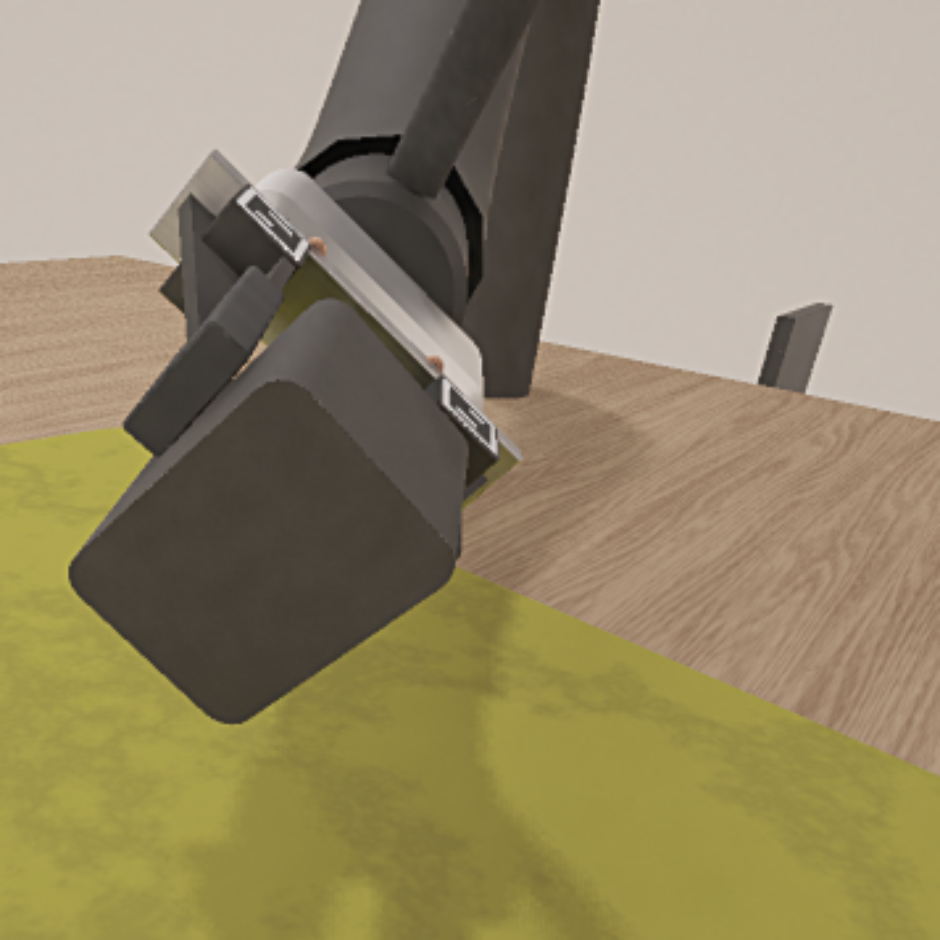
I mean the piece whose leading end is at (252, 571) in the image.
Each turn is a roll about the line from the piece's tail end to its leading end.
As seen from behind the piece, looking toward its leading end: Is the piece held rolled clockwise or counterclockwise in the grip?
Counterclockwise
